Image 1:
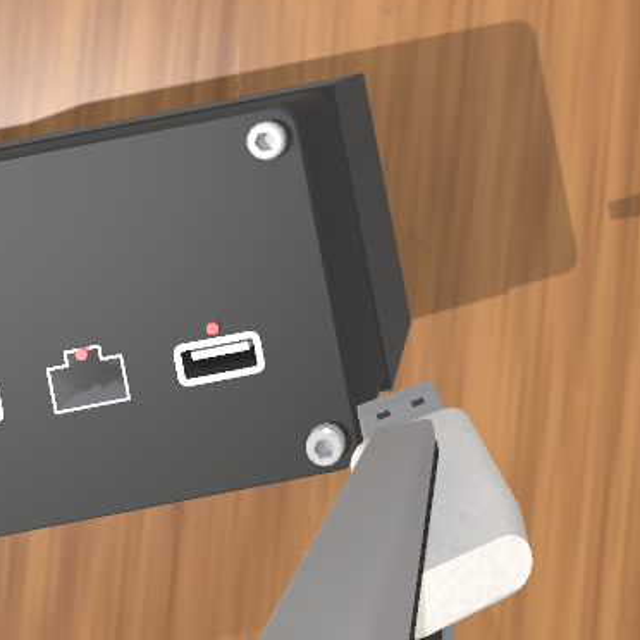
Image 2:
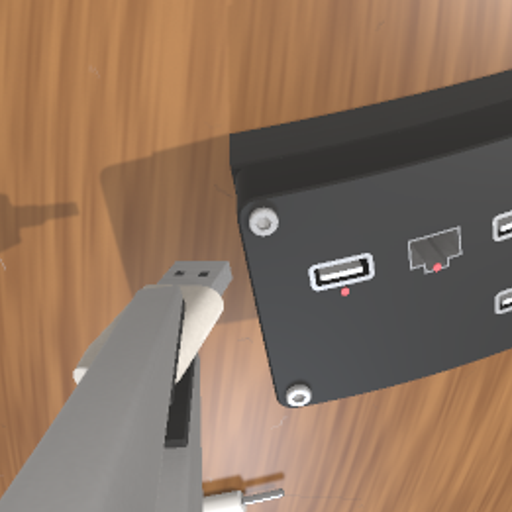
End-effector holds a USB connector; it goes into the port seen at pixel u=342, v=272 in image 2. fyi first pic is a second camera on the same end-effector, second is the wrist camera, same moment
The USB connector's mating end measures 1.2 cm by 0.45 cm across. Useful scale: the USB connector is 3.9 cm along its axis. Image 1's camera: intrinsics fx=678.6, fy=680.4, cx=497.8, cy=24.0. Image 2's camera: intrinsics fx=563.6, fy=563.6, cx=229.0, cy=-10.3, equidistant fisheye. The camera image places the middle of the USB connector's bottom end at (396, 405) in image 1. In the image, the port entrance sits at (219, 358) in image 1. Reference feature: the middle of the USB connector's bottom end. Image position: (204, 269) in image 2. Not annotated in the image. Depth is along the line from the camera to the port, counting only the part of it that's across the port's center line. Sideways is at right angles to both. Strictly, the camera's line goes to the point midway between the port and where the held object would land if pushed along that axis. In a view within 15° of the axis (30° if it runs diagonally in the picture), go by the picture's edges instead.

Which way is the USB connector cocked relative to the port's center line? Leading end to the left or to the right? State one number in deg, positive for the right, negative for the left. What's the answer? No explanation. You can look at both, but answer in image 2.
19

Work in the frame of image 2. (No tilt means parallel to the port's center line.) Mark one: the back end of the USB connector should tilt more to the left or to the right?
right

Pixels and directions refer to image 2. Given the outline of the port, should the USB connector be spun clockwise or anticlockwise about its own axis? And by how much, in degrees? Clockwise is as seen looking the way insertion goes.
0°

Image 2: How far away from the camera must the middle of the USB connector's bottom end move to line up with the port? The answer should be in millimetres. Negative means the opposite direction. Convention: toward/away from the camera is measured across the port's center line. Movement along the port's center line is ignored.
9.7

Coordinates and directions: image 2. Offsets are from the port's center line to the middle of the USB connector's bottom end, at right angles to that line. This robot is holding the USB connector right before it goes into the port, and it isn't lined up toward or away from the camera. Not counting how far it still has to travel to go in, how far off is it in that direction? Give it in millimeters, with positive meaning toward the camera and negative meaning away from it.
+9.7 mm

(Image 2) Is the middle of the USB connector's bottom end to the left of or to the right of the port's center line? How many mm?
Left, 29.1 mm

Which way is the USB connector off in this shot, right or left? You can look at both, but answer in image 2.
It's off to the left.

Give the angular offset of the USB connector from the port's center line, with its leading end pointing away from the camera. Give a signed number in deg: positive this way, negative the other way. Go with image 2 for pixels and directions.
0

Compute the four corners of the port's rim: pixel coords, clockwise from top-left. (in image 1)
(180, 351), (252, 337), (258, 365), (185, 379)

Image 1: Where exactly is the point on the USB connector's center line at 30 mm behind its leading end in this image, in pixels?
(442, 527)

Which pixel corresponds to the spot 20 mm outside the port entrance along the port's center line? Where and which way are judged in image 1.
(159, 431)

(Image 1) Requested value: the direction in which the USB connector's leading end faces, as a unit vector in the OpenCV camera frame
[-0.32, 0.06, 0.95]

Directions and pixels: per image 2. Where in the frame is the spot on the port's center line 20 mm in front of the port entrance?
(361, 319)

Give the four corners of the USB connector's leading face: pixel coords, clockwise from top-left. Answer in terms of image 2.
(176, 260), (229, 260), (233, 278), (180, 277)

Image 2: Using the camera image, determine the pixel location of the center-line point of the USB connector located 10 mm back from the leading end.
(186, 294)

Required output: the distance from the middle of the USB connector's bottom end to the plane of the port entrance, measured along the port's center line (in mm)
5.5 mm

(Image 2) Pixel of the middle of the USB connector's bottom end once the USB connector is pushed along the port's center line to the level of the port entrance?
(205, 257)

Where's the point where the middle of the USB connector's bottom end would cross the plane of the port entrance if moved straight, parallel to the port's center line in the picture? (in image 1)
(401, 386)
